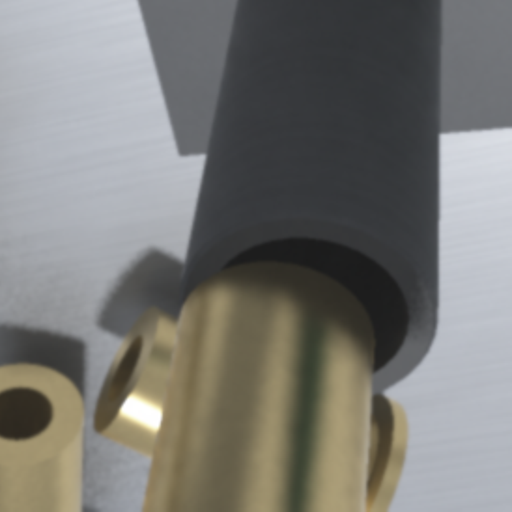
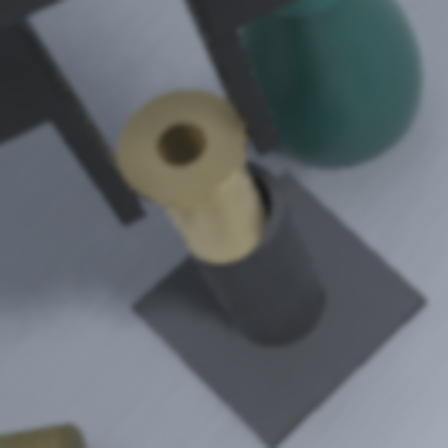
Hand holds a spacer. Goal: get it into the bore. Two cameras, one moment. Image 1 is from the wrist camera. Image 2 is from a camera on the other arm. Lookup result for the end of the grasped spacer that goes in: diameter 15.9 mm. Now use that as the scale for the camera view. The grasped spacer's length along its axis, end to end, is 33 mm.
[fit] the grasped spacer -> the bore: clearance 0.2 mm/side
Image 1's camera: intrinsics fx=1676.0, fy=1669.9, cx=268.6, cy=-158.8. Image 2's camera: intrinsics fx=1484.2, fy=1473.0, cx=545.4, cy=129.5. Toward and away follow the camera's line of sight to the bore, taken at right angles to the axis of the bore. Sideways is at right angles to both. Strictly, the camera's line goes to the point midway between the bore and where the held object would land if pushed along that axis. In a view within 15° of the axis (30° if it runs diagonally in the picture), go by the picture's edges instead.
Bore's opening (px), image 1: (307, 314)
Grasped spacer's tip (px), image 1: (276, 335)
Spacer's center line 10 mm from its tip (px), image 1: (263, 433)
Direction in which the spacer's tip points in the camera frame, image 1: [0.10, -0.48, 0.87]
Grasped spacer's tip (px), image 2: (223, 223)
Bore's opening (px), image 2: (229, 207)
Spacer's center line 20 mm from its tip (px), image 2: (199, 177)
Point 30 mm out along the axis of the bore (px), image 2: (192, 135)
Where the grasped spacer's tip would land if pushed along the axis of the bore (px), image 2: (224, 223)
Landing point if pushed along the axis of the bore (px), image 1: (276, 334)
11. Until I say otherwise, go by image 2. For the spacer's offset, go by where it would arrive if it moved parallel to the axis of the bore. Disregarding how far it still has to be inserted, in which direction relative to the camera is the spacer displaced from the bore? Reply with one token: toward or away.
toward
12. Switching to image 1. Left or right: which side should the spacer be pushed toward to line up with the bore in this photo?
right
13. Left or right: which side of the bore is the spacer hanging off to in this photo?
left
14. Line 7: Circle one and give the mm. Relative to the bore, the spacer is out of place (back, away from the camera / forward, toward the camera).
Back, away from the camera, 3 mm
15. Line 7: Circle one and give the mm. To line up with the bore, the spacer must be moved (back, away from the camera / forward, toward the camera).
Forward, toward the camera, 3 mm
